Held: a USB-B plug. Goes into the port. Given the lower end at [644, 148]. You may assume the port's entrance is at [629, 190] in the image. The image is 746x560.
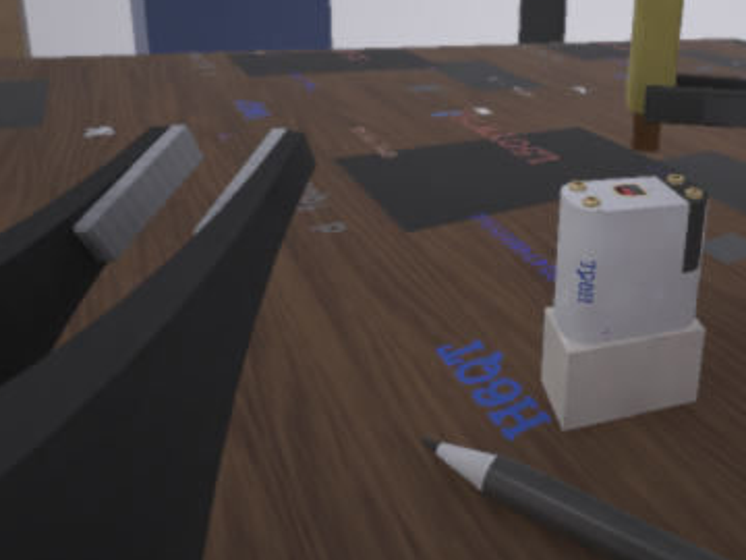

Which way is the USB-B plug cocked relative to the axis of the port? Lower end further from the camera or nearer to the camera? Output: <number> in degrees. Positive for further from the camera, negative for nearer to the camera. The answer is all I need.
-1
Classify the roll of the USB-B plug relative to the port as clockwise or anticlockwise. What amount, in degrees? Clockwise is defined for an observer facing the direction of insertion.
Unclear from this view: somewhere between 34° clockwise and 2° anticlockwise. A closer look or another angle would help.
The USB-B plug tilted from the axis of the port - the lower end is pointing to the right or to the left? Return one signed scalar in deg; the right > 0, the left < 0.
0
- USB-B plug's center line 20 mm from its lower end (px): [650, 81]
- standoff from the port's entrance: 13.4 mm
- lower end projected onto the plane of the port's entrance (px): [640, 191]
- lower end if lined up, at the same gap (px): [632, 147]
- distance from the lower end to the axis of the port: 3.3 mm
